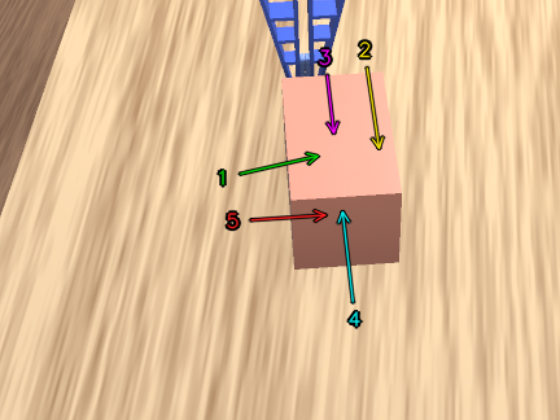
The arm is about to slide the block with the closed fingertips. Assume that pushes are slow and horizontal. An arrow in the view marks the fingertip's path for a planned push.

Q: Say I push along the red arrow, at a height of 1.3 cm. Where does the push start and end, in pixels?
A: From (250, 220) to (325, 215)

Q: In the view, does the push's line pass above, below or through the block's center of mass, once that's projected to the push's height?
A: Below it

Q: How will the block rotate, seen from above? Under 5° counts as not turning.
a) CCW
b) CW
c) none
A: a
